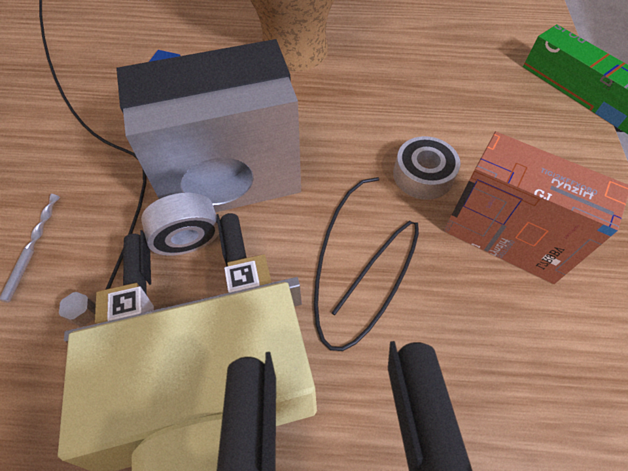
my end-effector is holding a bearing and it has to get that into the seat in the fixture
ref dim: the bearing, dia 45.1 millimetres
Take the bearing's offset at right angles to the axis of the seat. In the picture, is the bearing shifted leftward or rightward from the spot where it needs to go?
It's shifted leftward.
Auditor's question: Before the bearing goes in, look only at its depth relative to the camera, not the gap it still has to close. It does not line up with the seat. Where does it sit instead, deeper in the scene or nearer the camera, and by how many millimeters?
Deeper in the scene, 11.8 mm
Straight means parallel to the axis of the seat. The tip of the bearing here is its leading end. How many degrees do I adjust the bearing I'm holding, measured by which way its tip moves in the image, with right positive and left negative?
5°
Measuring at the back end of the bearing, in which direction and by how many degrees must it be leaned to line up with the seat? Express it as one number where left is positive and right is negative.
+5°
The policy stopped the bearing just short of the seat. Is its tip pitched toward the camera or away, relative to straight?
Its tip is pitched toward the camera.
